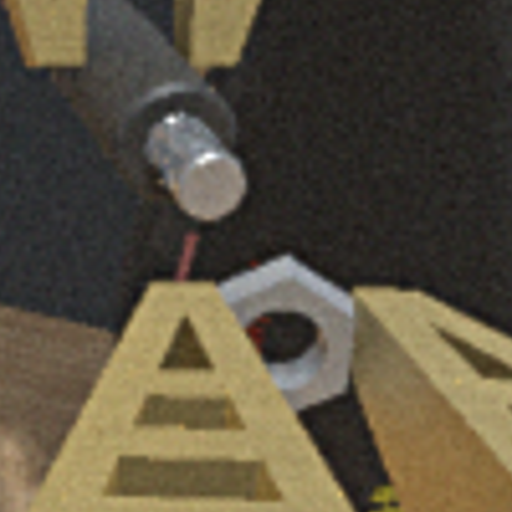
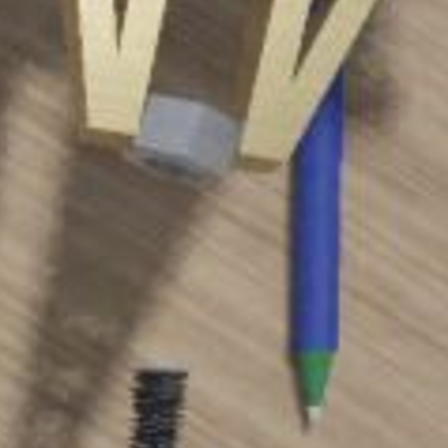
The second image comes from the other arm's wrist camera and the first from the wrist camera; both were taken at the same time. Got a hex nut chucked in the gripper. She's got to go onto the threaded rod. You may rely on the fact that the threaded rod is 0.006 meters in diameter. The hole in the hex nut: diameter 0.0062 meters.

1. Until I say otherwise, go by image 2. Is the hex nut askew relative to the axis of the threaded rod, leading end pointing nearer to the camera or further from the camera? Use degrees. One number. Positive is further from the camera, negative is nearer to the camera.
+1
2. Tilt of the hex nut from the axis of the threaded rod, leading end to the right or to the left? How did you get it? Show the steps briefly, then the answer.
Leading end at (171, 169)
10 mm back along its center line: (209, 63)
If it were straight, that would be at (179, 60)
The difference has a component of 30.3 px to the right
At about 10.64 px/mm, that's 30.3 / 10.64 = 2.8 mm
Its rear end leans asin(2.8 / 10) = 16° that way, so its leading end points to the left
So: Left
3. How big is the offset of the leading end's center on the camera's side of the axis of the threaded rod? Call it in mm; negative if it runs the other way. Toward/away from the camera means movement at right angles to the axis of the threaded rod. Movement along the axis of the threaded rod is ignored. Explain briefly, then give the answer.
Image 2: leading end at (171, 169), threaded rod at (160, 368)
Image 1: leading end at (277, 325), threaded rod at (212, 188)
Let g be the gap along the axis, d the offset away from image 2's camera, and s the offset to the right in image 2
s ≈ -0.5 mm
In image 2 it looks 19.1 mm out along the axis: 1.0 g - 0.09 d = 19.1
In image 1 it looks -2.7 mm across the axis (right is positive): -0.82 d - 0.57 s = -2.7
Solving: g = 19.4 mm, d = 3.6 mm
So: -3.6
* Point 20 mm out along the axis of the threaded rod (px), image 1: (291, 284)
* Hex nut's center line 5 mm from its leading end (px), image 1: (282, 348)
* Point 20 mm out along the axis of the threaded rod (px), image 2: (177, 154)
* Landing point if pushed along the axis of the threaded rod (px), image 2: (155, 371)
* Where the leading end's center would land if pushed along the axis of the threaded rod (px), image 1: (203, 227)
